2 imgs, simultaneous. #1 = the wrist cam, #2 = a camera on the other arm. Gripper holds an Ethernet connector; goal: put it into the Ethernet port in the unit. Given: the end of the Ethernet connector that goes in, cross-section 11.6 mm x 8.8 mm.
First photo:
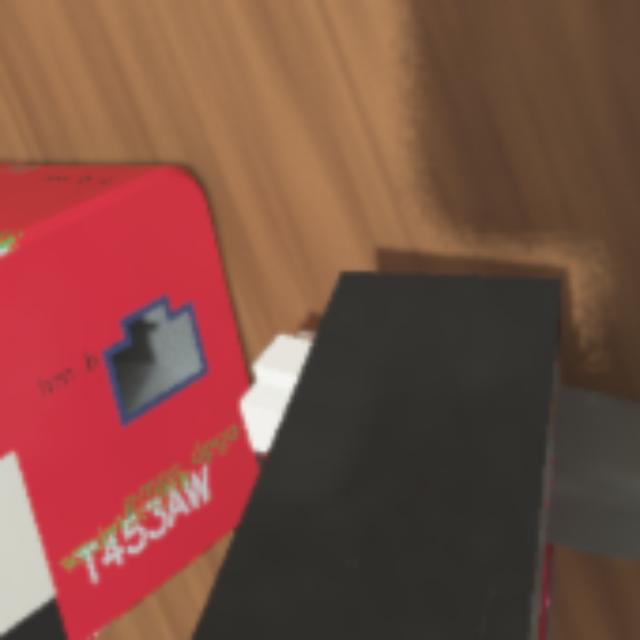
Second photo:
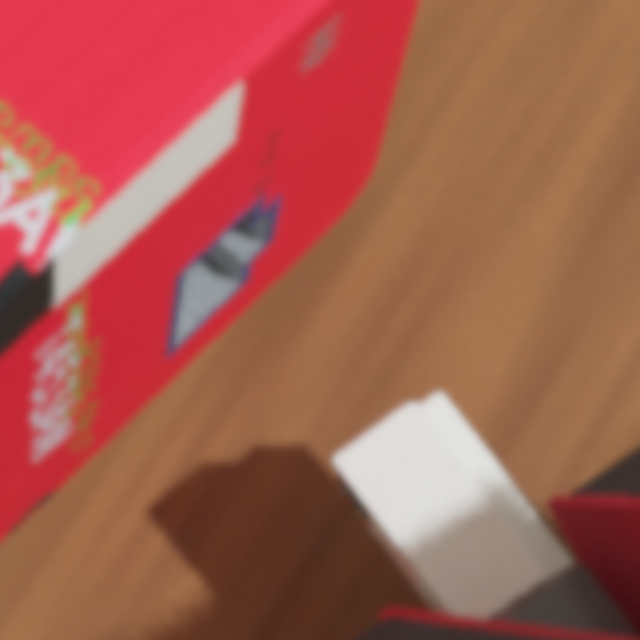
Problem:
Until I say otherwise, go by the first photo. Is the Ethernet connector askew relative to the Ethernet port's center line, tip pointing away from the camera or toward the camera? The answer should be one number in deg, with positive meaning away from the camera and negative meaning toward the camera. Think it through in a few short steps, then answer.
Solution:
If it were straight, the Ethernet connector would be seen about 50° from end-on
It's seen about 59° from end-on
Its tail end leans 59 - 50 = 9° away from the camera, so its tip points toward the camera
Final answer: -9
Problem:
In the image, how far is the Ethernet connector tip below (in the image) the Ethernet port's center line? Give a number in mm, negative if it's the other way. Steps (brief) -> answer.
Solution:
Tip at x=275, y=388, Ethernet port at x=157, y=362
Gap along the axis ≈ 16.5 mm
Pushed straight in, it lands at x=161, y=376
Its miss has a component of 13.4 px down in the image
Scale that way ≈ 9.12 px/mm
Offset = 13.4 / 9.12 = 1.5 mm
Final answer: 1.5
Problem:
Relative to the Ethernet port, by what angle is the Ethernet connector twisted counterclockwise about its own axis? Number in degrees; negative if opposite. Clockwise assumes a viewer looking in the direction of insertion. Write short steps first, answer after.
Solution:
Across its tip, its midline runs from x=244, y=425 to x=304, y=353
Matched to the Ethernet port, that would run from x=242, y=413 to x=305, y=364
So it's rolled about 15° counterclockwise
Final answer: 15
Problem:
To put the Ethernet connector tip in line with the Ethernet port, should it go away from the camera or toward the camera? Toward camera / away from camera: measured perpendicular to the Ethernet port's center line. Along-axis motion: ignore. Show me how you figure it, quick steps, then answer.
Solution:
The first photo: tip at x=275, y=388, Ethernet port at x=157, y=362
The second photo: tip at x=374, y=443, Ethernet port at x=213, y=278
Let g be the gap along the axis, d the offset away from the first photo's camera, and s the offset downward in the first photo
s ≈ 1.5 mm
In the first photo it looks 12.3 mm out along the axis: 0.71 g + 0.7 d = 12.3
In the second photo it looks 15.8 mm out along the axis: 0.97 g + 0.16 d - 0.19 s = 15.8
Solving: g = 16.4 mm, d = 0.9 mm
Final answer: toward
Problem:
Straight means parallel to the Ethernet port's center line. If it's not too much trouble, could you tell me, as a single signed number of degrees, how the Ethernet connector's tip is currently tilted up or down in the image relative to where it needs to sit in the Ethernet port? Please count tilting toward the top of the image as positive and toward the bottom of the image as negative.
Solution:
+7°
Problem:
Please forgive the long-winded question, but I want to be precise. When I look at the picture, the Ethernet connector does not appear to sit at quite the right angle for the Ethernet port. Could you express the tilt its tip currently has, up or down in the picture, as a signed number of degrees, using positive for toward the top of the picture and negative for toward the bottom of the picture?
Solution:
+7°
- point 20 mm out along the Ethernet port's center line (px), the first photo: x=298, y=376
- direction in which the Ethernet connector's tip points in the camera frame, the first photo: [-0.91, -0.18, 0.37]
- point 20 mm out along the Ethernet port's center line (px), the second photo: x=428, y=460
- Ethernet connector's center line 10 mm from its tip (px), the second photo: x=462, y=559
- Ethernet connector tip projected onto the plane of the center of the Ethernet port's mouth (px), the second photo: x=197, y=293
